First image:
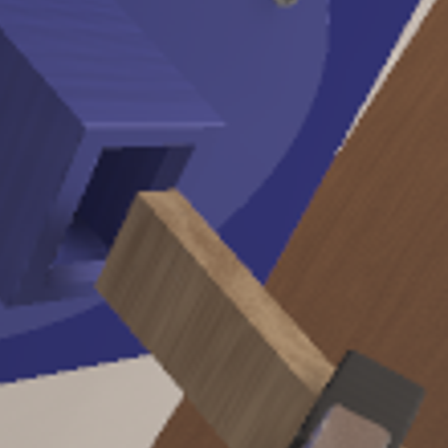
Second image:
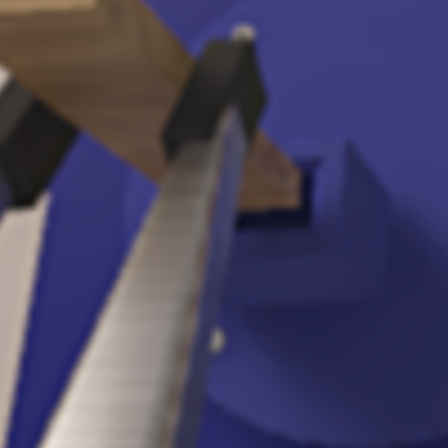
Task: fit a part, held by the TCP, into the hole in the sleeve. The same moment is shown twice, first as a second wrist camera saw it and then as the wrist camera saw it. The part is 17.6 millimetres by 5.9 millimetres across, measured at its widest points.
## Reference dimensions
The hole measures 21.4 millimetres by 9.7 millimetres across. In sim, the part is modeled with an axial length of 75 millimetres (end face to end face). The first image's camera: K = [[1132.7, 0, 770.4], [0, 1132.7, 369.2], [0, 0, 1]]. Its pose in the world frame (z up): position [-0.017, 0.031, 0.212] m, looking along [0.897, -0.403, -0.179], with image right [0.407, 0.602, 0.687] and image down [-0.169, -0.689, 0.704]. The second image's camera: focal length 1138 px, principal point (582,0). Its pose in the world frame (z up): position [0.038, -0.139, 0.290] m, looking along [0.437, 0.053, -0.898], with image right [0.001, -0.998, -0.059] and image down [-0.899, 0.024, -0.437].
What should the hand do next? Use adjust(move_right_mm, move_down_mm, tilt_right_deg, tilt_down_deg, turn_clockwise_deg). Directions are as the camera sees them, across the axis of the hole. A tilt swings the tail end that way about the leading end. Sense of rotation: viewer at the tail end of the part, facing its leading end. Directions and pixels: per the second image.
adjust(-0.9, 0.5, 0, 0, 0)
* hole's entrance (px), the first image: (118,216)
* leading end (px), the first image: (132,234)
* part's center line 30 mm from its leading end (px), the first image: (263,387)
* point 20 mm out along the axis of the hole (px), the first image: (205,316)
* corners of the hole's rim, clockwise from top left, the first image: (111,158), (177,156), (125,268), (60,275)
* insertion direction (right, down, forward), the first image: [-0.69, -0.70, 0.18]
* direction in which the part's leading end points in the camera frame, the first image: [-0.69, -0.70, 0.18]
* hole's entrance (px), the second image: (247,200)
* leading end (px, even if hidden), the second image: (247,192)
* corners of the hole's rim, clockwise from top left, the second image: (188,175), (312,168), (308,225), (181,231)
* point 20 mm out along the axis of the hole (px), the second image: (205,163)
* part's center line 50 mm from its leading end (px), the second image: (120,78)
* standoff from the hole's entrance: 3 mm
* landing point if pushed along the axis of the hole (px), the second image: (253,197)
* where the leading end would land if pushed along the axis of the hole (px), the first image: (119,220)
